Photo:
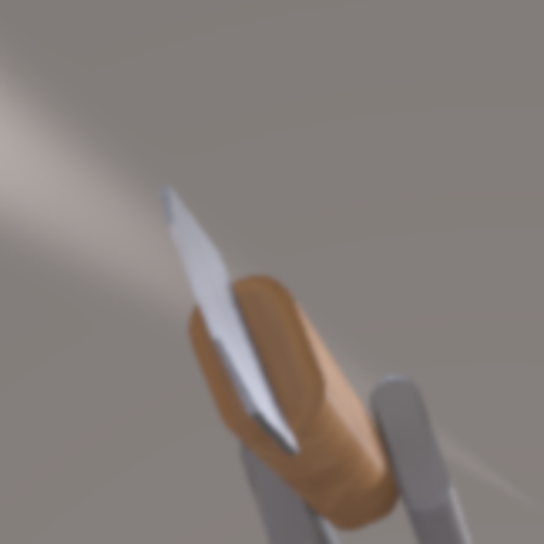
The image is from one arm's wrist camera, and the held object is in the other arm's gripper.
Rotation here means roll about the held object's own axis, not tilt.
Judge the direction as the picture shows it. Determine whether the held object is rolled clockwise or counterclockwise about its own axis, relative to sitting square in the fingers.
counterclockwise

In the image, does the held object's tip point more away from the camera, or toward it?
toward

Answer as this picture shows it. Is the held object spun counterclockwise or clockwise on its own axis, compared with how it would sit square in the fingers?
counterclockwise

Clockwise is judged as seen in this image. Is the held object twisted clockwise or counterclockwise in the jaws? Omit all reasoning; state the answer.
counterclockwise
